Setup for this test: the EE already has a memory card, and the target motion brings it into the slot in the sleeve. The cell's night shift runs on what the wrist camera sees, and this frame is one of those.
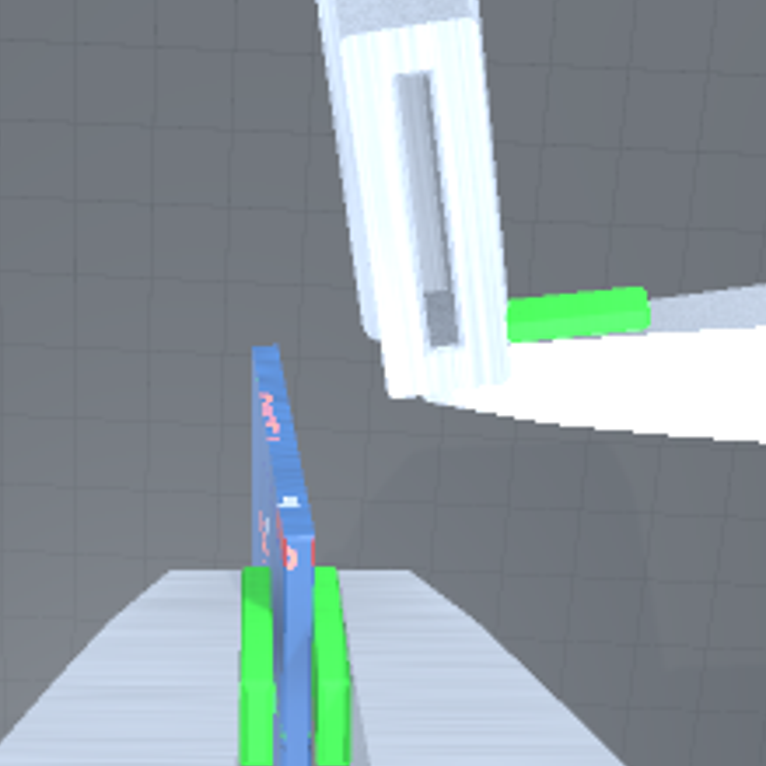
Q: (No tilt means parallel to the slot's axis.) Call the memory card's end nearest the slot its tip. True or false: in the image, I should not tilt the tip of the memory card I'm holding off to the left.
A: True
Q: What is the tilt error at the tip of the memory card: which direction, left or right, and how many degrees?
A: Left, 4°
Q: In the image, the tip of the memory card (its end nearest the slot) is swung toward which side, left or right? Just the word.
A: left
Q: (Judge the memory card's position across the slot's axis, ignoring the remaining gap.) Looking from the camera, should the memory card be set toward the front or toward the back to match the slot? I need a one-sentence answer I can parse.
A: It should be set toward the front.
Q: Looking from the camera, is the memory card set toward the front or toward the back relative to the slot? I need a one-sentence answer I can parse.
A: It is set toward the back.
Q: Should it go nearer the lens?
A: Yes
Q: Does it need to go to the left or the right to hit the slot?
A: right
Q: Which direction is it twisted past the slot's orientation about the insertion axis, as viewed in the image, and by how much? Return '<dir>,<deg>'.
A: clockwise,9
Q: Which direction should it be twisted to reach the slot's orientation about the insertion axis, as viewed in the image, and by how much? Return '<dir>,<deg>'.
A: counterclockwise,9
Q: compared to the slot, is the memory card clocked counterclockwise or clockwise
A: clockwise
